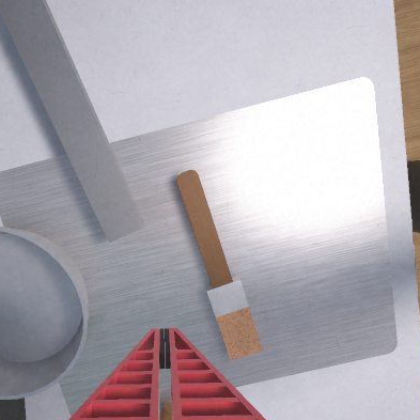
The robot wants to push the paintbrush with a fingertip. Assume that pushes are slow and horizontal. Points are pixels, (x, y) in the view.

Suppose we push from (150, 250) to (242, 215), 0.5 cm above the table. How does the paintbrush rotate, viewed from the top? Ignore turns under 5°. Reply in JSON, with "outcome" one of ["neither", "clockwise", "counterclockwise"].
{"outcome": "clockwise"}
